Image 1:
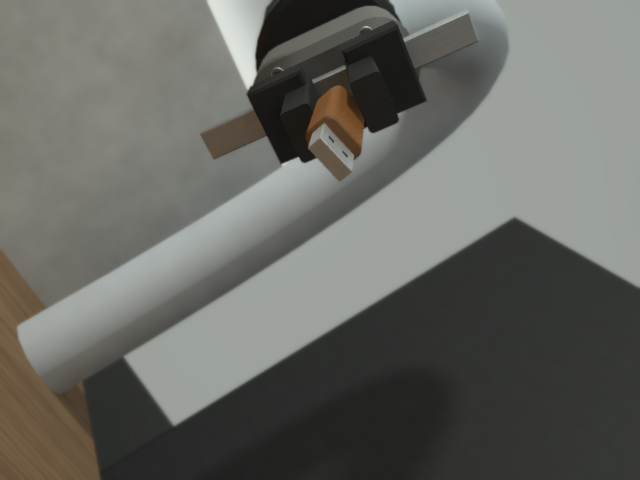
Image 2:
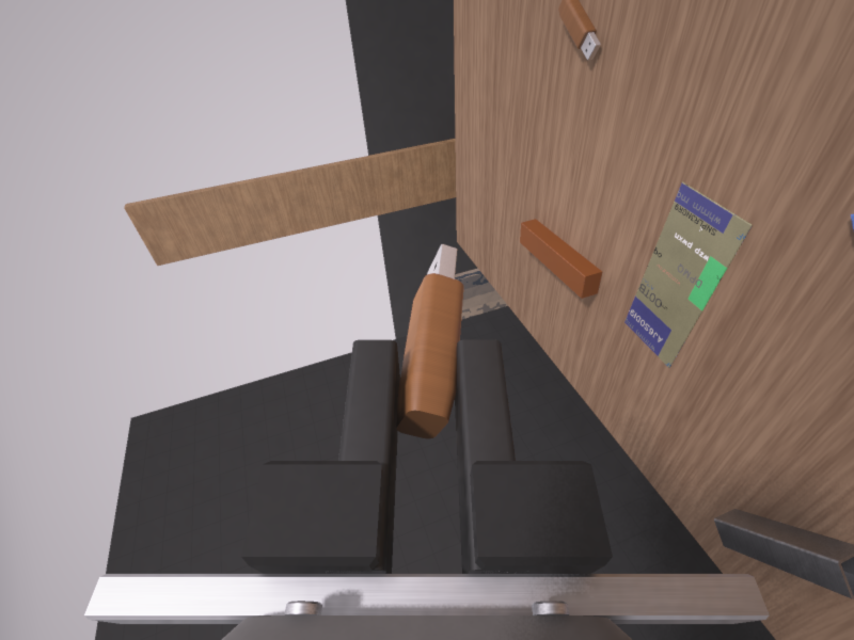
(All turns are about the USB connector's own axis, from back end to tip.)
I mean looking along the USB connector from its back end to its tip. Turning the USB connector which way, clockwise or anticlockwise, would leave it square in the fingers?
Anticlockwise

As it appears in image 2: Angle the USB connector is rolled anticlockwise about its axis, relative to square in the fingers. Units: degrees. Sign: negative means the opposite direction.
-18
